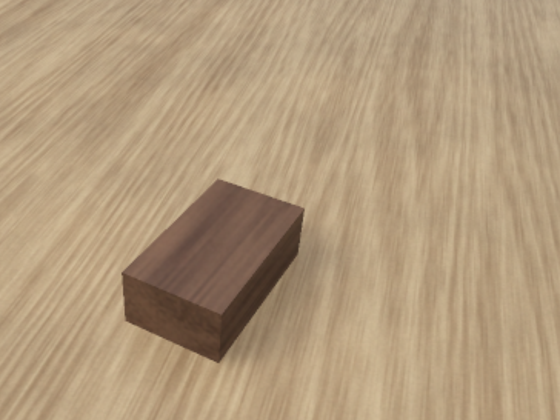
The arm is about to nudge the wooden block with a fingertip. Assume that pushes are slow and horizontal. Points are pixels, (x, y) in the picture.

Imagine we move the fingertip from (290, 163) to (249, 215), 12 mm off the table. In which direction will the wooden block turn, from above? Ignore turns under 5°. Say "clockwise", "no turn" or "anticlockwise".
no turn
